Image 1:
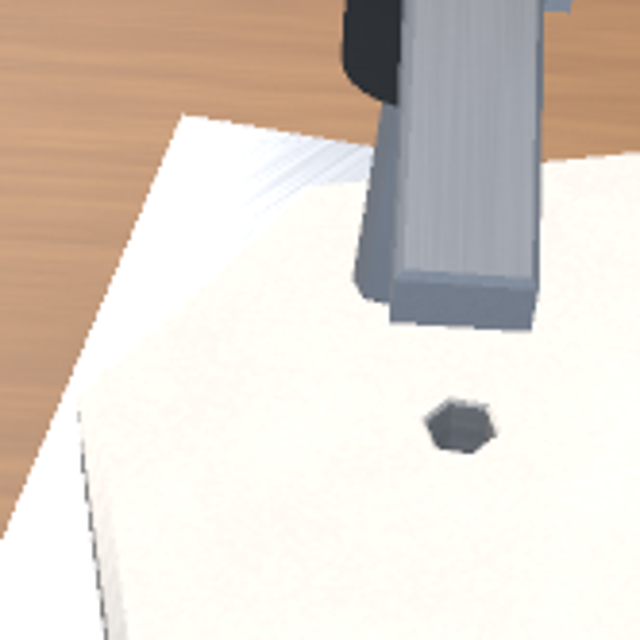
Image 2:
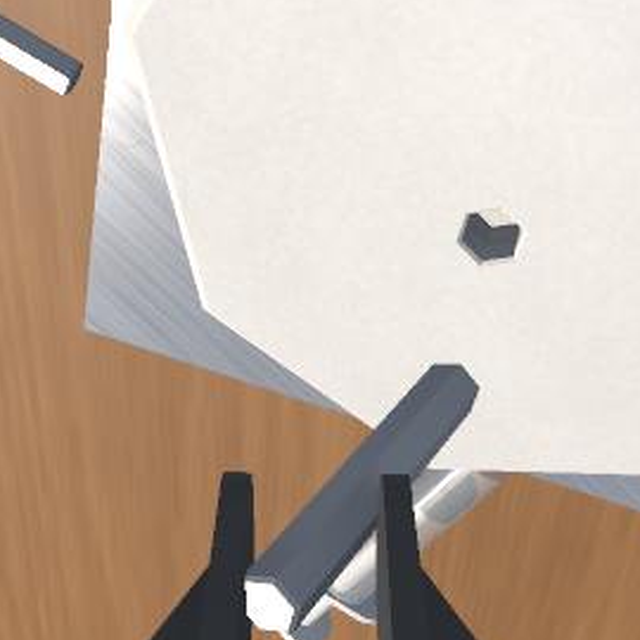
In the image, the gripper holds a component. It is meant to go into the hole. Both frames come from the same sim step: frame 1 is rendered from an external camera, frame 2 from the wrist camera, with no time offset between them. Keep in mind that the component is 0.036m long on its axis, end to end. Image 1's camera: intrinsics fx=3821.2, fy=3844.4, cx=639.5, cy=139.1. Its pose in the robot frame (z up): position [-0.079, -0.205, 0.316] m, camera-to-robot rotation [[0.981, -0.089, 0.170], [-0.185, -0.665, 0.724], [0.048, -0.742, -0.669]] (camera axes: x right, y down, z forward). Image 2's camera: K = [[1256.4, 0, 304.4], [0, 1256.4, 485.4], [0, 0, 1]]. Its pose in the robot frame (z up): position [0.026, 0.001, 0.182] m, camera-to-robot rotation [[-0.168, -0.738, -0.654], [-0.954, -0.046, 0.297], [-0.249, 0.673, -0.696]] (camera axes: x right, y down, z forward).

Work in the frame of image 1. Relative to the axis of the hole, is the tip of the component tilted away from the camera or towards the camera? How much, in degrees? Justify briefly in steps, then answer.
If it were straight, the component would be seen about 46° from end-on
It's seen about 60° from end-on
Its back end leans 60 - 46 = 14° away from the camera, so its tip points towards the camera
Final answer: 14° towards
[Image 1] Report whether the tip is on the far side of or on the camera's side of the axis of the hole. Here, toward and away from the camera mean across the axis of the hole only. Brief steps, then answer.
Image 1: tip at (384, 290), hole at (461, 426)
Image 2: tip at (453, 386), hole at (491, 237)
Let g be the gap along the axis, d the offset away from image 1's camera, and s the offset to the right in image 1
s ≈ -6.8 mm
In image 1 it looks 11.2 mm out along the axis: 0.69 g + 0.72 d + 0.01 s = 11.2
In image 2 it looks 0.2 mm across the axis (right is positive): -0.99 d - 0.14 s = 0.2
Solving: g = 15.5 mm, d = 0.8 mm
Final answer: far side
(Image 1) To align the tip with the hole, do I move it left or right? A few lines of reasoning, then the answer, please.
Tip at (384, 290), hole at (461, 426)
Gap along the axis ≈ 15.5 mm
Pushed straight in, it lands at (383, 418)
Its miss has a component of 77.8 px left
Scale that way ≈ 11.52 px/mm
Offset = 77.8 / 11.52 = 6.8 mm
Final answer: right
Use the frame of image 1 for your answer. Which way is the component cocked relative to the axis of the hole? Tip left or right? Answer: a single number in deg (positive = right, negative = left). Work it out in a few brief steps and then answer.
Tip at (384, 290)
10 mm back along its center line: (402, 187)
If it were straight, that would be at (384, 203)
The difference has a component of 17.1 px right
At about 12.11 px/mm, that's 17.1 / 12.11 = 1.4 mm
Its back end leans asin(1.4 / 10) = 8° that way, so its tip points left
Final answer: -8
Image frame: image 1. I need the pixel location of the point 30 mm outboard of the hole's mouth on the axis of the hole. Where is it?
(467, 170)
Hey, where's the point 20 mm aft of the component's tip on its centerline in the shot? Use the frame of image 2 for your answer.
(360, 495)
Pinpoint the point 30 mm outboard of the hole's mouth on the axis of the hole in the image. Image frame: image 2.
(438, 432)
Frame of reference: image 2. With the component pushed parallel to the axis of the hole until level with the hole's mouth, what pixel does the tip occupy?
(478, 292)
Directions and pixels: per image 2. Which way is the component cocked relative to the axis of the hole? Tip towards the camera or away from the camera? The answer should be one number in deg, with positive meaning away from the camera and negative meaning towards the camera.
6
